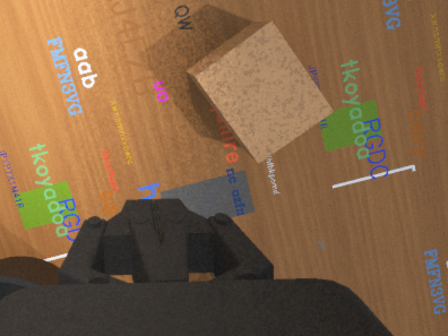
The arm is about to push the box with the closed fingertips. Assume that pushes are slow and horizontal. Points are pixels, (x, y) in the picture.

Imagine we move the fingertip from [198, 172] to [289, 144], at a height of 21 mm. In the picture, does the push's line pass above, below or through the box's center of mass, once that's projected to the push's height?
Below it

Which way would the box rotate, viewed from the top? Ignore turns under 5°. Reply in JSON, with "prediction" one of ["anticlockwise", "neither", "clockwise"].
{"prediction": "anticlockwise"}
